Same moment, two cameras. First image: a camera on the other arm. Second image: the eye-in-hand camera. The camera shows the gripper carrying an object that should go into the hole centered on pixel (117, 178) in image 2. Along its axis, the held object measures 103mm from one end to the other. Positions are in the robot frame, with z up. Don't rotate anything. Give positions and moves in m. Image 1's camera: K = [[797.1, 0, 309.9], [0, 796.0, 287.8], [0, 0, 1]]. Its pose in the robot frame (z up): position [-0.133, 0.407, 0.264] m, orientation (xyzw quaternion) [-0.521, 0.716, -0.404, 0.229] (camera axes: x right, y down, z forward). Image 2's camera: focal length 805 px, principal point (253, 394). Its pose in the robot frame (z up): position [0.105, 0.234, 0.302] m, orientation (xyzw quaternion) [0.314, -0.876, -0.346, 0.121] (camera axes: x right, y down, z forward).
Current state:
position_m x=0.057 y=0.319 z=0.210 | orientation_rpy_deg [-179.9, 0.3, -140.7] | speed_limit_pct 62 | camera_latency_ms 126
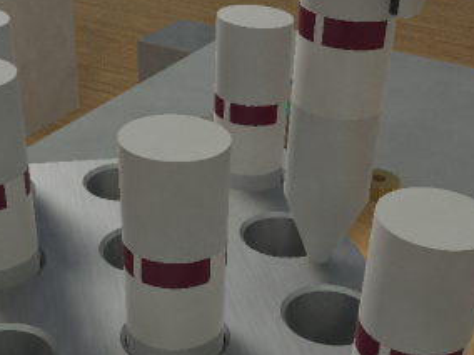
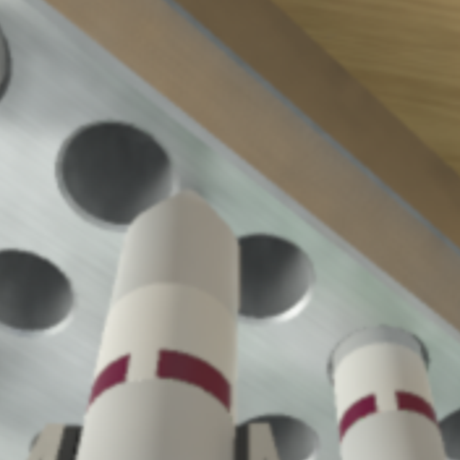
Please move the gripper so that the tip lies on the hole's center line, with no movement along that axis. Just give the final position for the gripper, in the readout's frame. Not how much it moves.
x=0.073 y=0.325 z=0.210

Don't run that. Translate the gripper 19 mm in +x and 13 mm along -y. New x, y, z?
x=0.076 y=0.306 z=0.210

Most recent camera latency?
126 ms
